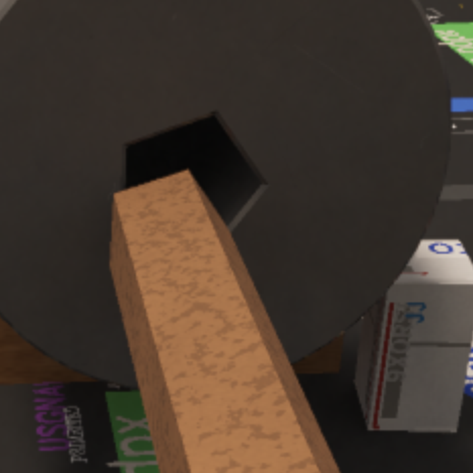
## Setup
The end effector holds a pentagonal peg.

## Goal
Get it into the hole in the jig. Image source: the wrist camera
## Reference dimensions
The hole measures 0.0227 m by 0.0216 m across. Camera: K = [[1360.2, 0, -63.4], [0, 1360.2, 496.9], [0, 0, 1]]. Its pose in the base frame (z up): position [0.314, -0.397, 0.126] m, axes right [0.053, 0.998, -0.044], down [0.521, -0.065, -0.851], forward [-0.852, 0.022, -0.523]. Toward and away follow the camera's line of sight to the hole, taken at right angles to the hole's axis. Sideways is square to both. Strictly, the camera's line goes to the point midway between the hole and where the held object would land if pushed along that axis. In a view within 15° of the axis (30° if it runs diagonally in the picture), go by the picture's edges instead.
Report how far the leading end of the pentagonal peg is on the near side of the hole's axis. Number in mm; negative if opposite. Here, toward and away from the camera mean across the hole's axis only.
-3.7
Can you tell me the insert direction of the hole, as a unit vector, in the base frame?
[-1.00, 0.06, 0.00]
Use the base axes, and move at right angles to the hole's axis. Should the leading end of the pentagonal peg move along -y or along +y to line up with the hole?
+y
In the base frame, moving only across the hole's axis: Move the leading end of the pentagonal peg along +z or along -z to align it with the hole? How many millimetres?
+z, 5.7 mm
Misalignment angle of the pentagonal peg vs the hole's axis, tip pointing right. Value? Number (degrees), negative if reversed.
0.6
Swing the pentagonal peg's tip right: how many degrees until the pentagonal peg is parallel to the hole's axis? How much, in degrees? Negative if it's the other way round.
-0.6
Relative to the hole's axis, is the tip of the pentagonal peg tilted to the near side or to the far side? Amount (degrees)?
Near side, 0.3°
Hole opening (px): (187, 188)
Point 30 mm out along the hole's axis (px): (219, 260)
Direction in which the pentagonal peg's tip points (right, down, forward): [0.01, -0.53, 0.85]
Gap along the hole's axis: 2.4 mm
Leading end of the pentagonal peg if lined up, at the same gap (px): (189, 193)
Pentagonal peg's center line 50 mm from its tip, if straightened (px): (216, 369)
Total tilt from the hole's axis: 0.7°
